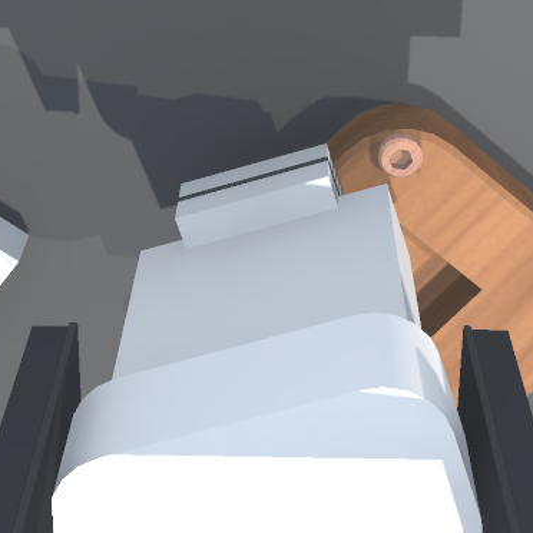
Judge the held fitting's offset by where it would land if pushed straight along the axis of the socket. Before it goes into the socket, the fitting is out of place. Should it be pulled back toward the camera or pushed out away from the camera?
Pushed out
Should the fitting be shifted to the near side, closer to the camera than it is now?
No
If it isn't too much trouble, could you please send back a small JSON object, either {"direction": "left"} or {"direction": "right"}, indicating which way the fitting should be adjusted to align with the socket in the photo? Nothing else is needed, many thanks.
{"direction": "right"}
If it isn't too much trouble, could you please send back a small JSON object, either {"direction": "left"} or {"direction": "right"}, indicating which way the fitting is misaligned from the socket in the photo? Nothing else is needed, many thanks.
{"direction": "left"}
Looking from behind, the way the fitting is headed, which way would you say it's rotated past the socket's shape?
Clockwise.
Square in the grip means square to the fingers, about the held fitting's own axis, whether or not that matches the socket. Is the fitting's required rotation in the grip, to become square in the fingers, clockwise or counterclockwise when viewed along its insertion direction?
Clockwise
